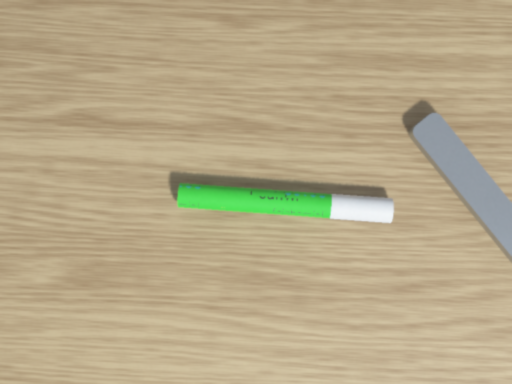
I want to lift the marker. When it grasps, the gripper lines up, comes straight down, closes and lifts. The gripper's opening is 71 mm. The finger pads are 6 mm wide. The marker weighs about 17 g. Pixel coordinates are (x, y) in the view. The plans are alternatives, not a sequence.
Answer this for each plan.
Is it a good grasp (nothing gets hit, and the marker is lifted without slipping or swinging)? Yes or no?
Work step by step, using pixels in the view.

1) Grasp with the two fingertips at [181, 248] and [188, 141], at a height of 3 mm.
Way in: clear.
The fingers overlap it by 13 mm from their tips.
Width at the pads: 15 mm
Once gripped, the pads press on it head-on.
Weight: about 17 g
Center of mass: [285, 202], 67 mm horizontally from the middle of where it's gripped
The pads can hold that.
Answer: Yes

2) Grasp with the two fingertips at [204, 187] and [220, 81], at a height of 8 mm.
Way in: a finger hits the marker at [206, 190].
Answer: No

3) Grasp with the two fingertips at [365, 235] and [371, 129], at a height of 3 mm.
Way in: clear.
The fingers overlap it by 13 mm from their tips.
Width at the pads: 16 mm
Once gripped, the pads press on it about 5° from head-on.
Weight: about 17 g
Center of mass: [285, 202], 55 mm horizontally from the middle of where it's gripped
The pads can hold that.
Answer: Yes
